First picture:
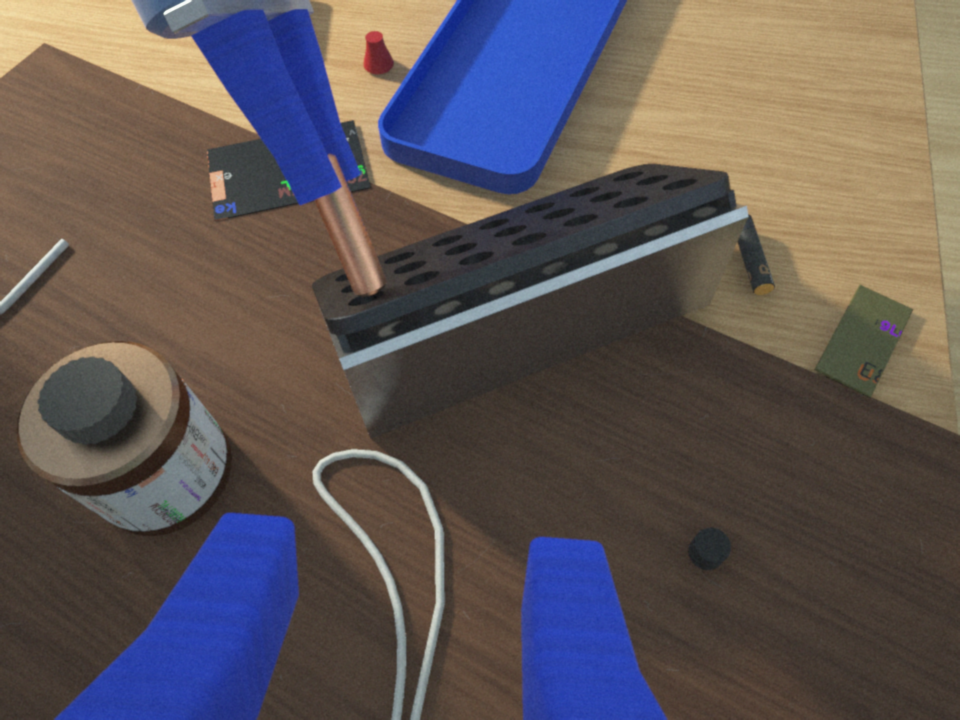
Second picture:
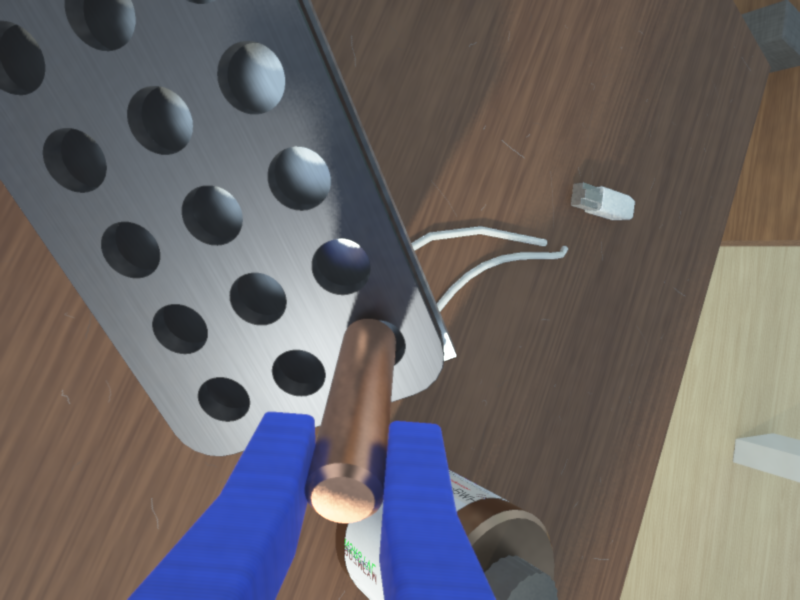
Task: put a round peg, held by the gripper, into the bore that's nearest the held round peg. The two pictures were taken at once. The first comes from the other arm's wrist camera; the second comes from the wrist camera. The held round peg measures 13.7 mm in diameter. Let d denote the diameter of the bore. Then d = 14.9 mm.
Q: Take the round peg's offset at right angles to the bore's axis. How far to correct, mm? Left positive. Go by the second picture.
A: -2 mm

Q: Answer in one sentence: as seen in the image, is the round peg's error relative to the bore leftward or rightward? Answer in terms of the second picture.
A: Its error is leftward.

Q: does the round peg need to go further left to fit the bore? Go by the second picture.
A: no

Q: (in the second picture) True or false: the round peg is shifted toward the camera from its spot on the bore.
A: True

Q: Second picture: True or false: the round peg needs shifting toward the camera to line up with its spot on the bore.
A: False

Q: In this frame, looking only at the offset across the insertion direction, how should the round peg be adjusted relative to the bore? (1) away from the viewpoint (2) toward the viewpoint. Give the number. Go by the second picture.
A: 1

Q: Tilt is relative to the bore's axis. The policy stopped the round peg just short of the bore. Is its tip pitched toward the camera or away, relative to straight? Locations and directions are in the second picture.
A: Its tip is pitched toward the camera.

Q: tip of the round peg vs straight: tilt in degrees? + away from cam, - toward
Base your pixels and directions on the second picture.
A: -3°
